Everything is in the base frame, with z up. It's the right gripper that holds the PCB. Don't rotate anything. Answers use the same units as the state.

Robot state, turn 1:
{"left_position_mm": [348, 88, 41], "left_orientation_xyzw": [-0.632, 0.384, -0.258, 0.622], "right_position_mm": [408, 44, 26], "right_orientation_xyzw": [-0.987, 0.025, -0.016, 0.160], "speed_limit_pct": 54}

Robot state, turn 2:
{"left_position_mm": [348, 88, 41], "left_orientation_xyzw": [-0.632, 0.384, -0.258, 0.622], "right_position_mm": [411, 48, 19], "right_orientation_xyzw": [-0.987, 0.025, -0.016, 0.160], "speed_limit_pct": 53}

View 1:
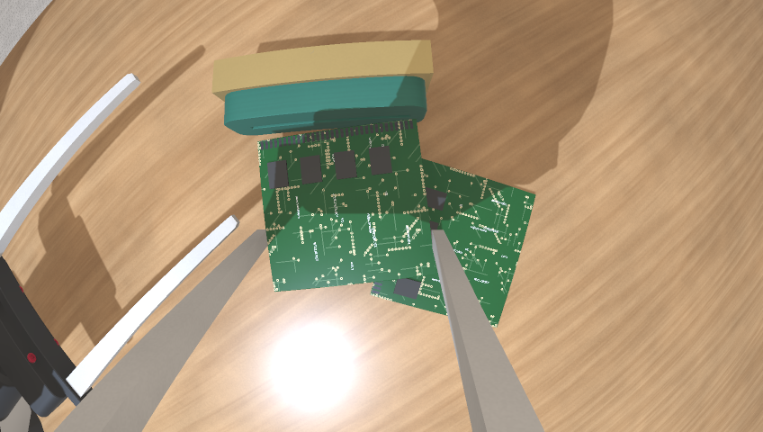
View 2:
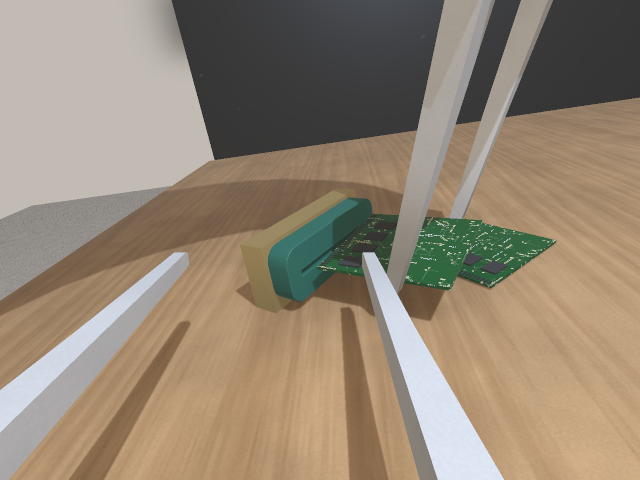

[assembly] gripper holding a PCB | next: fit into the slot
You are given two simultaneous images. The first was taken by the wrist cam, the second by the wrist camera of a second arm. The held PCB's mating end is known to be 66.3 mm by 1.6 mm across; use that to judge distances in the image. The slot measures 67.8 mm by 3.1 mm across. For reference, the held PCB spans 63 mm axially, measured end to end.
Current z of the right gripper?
19 mm
